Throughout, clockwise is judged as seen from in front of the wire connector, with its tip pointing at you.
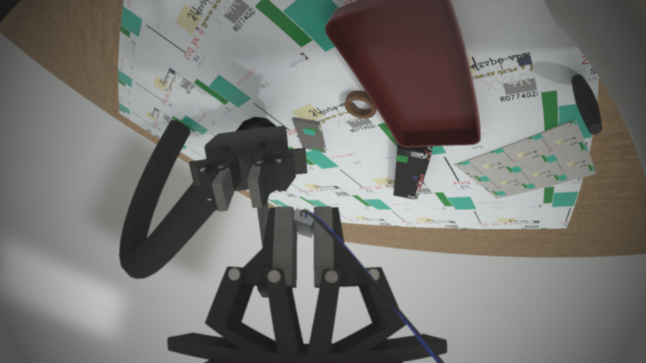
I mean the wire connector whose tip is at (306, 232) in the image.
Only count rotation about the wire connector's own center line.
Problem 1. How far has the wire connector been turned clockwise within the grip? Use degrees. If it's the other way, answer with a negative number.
-18.6

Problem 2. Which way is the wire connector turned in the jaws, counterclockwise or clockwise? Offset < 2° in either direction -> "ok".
Counterclockwise
